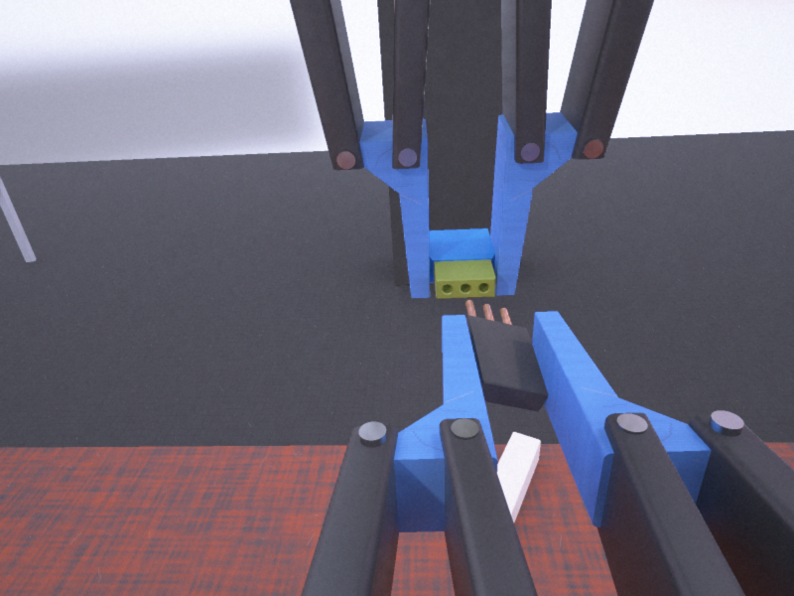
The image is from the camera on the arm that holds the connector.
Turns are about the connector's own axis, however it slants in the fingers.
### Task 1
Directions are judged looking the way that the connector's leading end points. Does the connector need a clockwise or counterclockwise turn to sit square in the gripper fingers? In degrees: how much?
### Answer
19.7° counterclockwise
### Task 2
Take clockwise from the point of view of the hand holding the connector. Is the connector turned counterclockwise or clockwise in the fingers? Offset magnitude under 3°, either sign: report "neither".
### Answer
clockwise
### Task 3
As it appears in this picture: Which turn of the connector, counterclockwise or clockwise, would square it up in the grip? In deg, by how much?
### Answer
19.7° counterclockwise
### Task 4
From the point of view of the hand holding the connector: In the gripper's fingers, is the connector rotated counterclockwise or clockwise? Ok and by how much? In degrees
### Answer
19.7° clockwise
